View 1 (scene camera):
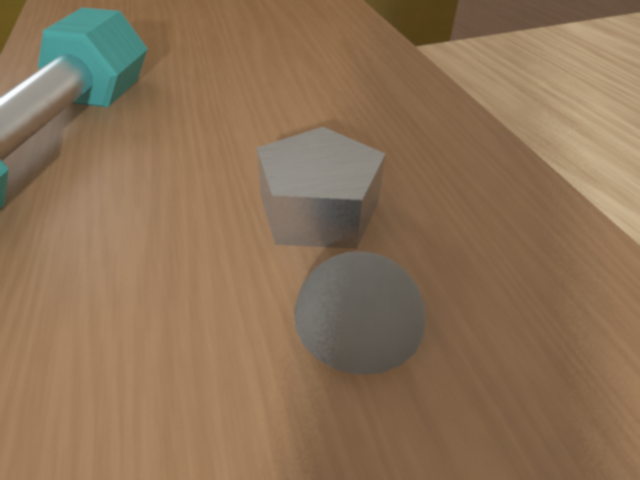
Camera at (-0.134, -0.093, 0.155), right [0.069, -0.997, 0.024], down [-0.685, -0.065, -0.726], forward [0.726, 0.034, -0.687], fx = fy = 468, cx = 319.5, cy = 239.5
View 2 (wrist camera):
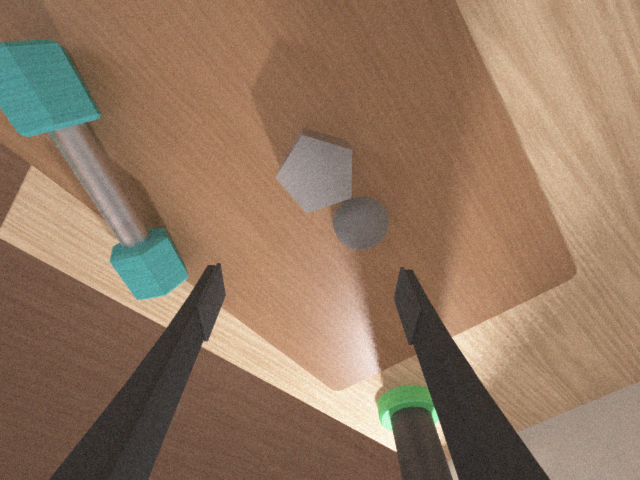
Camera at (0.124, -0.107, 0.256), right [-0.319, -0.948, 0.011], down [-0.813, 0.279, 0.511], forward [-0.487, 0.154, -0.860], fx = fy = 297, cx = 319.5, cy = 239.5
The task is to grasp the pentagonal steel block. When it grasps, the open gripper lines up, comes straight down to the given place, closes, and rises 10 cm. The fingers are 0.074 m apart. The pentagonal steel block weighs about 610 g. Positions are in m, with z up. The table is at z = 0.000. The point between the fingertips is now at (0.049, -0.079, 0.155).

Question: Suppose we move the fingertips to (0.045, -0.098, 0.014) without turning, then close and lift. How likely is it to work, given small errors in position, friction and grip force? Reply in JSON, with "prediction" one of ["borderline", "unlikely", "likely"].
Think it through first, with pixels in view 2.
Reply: Open fingertips: (291, 171) and (380, 174)
Their height above the table: 0.014 m
Way in: a finger hits the pentagonal steel block at (290, 187).
Answer: {"prediction": "unlikely"}

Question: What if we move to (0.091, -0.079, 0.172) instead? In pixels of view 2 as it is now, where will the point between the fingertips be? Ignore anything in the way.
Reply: (265, 216)

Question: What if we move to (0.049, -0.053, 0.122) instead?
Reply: (266, 254)

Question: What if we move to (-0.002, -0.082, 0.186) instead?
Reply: (358, 416)

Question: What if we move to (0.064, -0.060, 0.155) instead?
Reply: (256, 266)
